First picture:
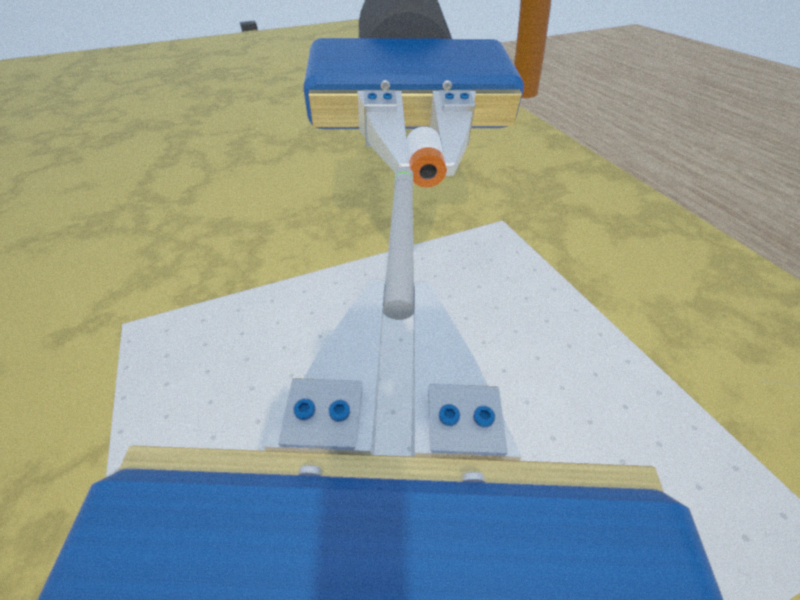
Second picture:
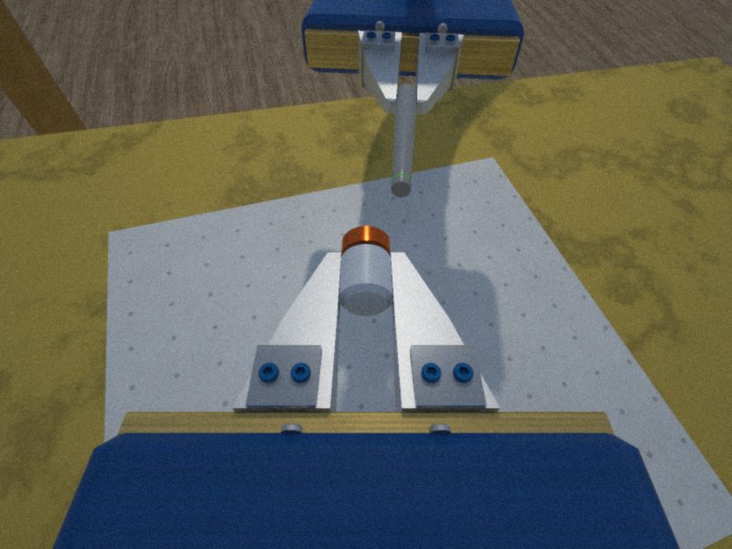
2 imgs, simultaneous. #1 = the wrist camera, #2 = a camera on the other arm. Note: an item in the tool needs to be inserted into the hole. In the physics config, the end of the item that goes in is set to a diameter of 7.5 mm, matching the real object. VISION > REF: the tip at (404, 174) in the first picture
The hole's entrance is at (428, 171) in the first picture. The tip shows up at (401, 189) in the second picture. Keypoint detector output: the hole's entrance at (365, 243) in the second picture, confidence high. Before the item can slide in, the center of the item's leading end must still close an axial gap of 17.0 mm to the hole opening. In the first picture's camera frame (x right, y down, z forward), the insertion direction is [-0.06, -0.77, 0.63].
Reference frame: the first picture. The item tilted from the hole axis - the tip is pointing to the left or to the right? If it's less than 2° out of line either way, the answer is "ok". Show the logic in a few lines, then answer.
Tip at (404, 174)
50 mm back along its center line: (400, 259)
If it were straight, that would be at (414, 259)
The difference has a component of 13.5 px to the left
At about 2.93 px/mm, that's 13.5 / 2.93 = 4.6 mm
Its back end leans asin(4.6 / 50) = 5° that way, so its tip points to the right
So: right

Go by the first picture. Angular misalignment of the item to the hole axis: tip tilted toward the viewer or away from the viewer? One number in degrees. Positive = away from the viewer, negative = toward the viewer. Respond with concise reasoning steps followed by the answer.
If it were straight, the item would be seen about 34° from end-on
It's seen about 34° from end-on
Its back end leans 34 - 34 = 0°
So: 0

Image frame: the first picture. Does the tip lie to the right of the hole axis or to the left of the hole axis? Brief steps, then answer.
Tip at (404, 174), hole at (428, 171)
Gap along the axis ≈ 17.0 mm
Pushed straight in, it lands at (401, 151)
Its miss has a component of 23.5 px to the left
Scale that way ≈ 2.22 px/mm
Offset = 23.5 / 2.22 = 10.6 mm
So: left

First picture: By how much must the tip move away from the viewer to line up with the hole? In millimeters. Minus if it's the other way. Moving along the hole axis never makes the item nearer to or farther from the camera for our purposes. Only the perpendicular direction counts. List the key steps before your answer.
The first picture: tip at (404, 174), hole at (428, 171)
The second picture: tip at (401, 189), hole at (365, 243)
Let g be the gap along the axis, d the offset away from the first picture's camera, and s the offset to the right in the first picture
s ≈ -10.6 mm
In the first picture it looks -1.1 mm out along the axis: 0.57 g + 0.82 d + 0.04 s = -1.1
In the second picture it looks 19.5 mm out along the axis: 0.72 g - 0.68 d + 0.13 s = 19.5
Solving: g = 17.0 mm, d = -12.7 mm
So: 12.7
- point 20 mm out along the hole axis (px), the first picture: (433, 198)
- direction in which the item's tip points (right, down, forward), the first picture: [0.03, -0.77, 0.64]
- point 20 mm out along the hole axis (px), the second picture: (365, 206)
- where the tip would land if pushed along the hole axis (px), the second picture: (403, 222)
